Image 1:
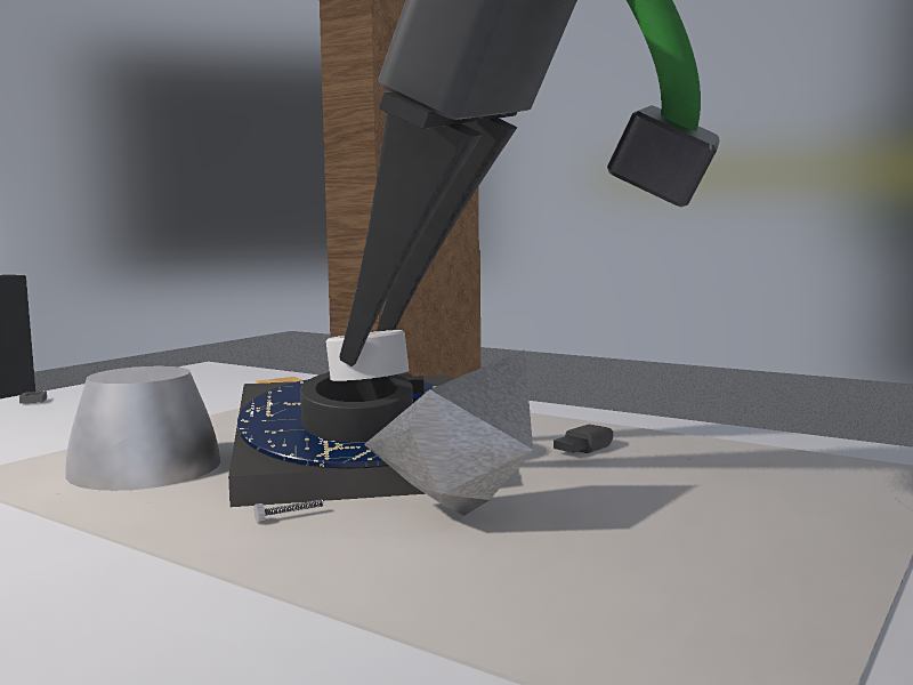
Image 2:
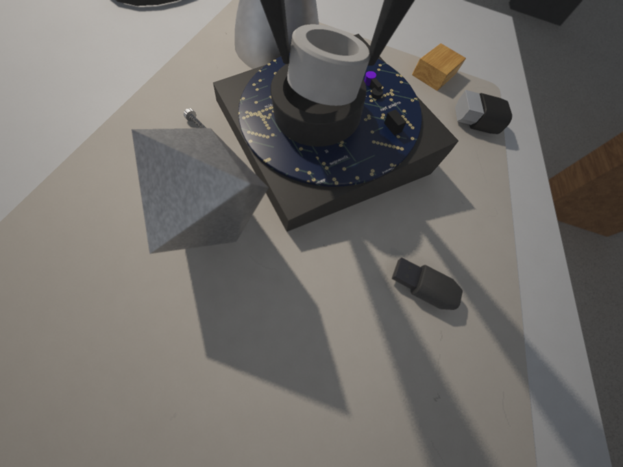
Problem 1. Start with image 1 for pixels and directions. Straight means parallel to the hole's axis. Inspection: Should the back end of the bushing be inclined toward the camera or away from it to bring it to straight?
The back end should be inclined 14° toward the camera.
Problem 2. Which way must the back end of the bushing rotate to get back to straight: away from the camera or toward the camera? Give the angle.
Toward the camera, 14°
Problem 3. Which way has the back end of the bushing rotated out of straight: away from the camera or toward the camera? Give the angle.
Away from the camera, 14°
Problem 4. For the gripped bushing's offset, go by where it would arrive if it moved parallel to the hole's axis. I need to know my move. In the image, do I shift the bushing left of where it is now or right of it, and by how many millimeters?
Left of it, 6.0 mm
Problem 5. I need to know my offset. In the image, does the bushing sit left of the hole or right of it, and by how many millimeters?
Right of it, 6.0 mm
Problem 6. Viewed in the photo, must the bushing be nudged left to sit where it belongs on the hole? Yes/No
Yes
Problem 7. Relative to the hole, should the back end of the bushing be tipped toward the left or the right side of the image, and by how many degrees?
Toward the right side, 6 degrees
